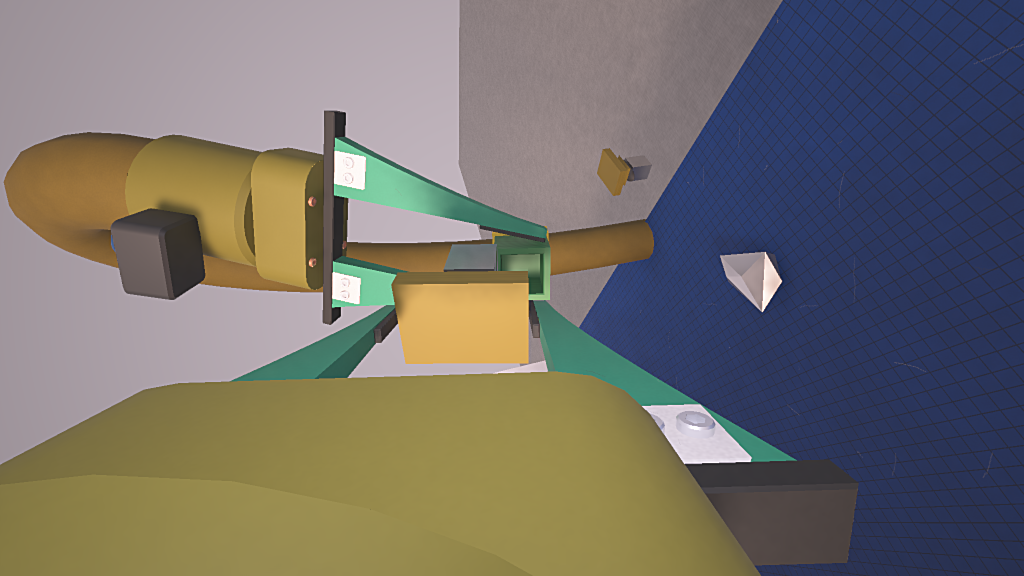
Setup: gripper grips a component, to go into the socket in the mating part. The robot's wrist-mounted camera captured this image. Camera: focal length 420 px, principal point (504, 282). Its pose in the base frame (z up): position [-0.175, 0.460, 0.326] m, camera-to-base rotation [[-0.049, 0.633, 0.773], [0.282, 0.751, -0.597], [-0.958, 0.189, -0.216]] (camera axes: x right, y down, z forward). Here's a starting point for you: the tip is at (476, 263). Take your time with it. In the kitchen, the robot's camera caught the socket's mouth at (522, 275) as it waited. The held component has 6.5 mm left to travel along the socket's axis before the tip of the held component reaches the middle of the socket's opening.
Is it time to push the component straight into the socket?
No. Tilt the component's rear end 7° toward the viewer, pivoting on its tip. Move the component 23.9 mm to the right and 7.5 mm away from the viewer. Then slide it straight in.
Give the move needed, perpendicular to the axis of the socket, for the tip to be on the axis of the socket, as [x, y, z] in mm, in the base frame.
[6.3, 10.8, -21.7]
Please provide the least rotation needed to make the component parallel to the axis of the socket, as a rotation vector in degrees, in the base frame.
[-1, -3, 7]
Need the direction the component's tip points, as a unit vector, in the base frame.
[0.37, -0.87, -0.31]
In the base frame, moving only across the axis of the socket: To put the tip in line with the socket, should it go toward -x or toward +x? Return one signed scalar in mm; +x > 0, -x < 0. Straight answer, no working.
6.3
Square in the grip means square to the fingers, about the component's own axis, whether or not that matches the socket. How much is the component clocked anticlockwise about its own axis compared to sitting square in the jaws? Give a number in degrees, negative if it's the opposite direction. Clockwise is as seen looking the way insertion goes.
0
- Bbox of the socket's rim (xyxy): [500, 254, 543, 295]
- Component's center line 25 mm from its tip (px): (471, 287)
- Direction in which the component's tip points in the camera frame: [0.03, -0.48, 0.88]
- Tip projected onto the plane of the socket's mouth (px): (477, 259)
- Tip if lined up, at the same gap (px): (522, 279)
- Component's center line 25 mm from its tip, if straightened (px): (472, 281)
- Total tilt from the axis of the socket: 7°
